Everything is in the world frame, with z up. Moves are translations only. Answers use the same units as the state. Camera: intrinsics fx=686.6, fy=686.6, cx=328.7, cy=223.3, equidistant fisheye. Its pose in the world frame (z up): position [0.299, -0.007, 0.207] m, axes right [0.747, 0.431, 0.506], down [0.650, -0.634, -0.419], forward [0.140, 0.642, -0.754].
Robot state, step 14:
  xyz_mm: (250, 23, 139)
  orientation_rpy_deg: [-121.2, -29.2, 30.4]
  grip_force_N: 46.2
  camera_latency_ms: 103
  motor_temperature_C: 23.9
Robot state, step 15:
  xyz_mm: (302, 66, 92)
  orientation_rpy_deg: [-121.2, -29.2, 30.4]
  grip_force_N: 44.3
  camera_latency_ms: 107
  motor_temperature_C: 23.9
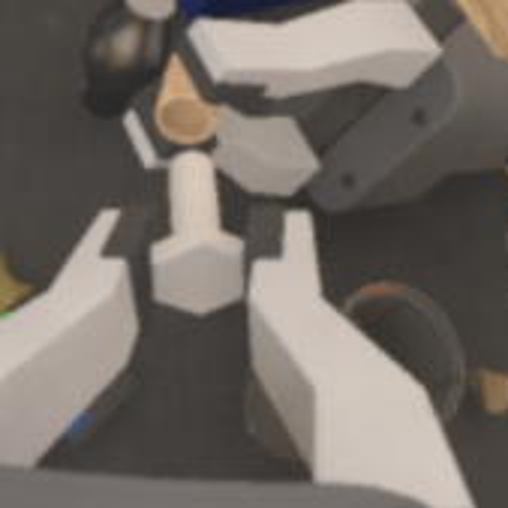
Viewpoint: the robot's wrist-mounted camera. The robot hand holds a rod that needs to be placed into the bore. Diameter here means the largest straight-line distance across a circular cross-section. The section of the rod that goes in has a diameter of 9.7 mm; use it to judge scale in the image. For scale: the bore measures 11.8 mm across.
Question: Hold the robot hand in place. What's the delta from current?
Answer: (0, 0, 0)
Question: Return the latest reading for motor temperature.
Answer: 23.9 C
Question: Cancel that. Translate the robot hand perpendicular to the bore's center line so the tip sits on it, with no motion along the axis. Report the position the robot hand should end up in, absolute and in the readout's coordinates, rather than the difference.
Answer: (299, 64, 91)
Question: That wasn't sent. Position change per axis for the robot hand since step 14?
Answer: (52, 43, -47)
